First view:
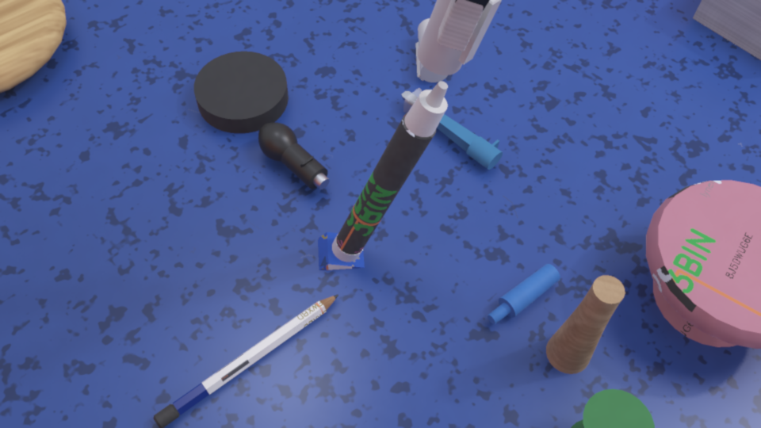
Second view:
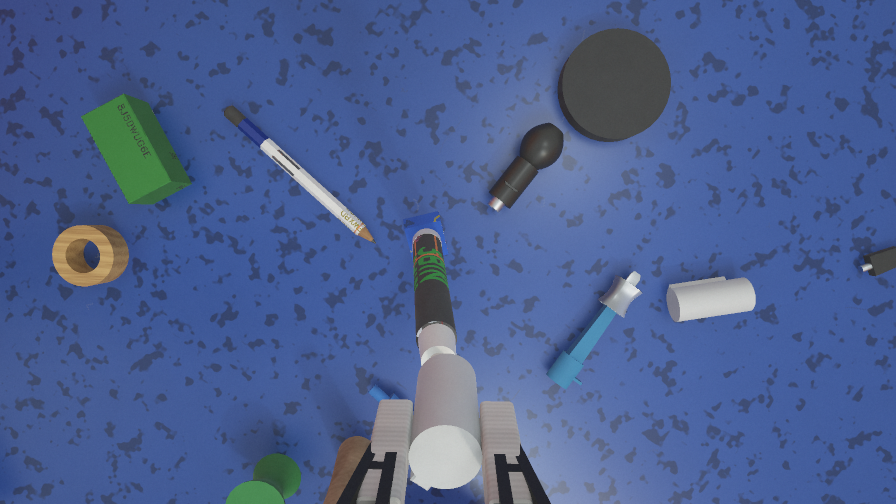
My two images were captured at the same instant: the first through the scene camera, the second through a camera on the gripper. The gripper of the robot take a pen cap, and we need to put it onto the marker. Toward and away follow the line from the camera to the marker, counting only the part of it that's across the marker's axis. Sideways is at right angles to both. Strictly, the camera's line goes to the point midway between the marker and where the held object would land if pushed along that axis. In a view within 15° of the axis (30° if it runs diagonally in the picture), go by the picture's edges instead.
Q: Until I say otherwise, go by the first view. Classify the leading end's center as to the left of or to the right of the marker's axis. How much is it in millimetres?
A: 6.3 mm left
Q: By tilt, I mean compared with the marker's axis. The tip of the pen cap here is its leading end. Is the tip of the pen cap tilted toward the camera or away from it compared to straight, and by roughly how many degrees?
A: Away from the camera, 6°
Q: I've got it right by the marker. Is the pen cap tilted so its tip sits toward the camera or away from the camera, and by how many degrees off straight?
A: Tip away from the camera, 6°
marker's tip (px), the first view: (442, 85)
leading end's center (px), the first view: (439, 57)
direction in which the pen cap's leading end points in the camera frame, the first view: [-0.23, 0.50, 0.84]
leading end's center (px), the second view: (446, 379)
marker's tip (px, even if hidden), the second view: (440, 377)
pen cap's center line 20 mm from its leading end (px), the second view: (446, 415)
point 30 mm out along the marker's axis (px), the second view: (446, 438)
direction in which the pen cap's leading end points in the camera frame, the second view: [0.01, -0.28, 0.96]
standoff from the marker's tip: 10.9 mm
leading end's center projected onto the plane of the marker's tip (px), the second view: (444, 360)
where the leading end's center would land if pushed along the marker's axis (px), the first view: (428, 77)
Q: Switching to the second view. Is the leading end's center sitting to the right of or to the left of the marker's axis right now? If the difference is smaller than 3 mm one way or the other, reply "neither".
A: neither
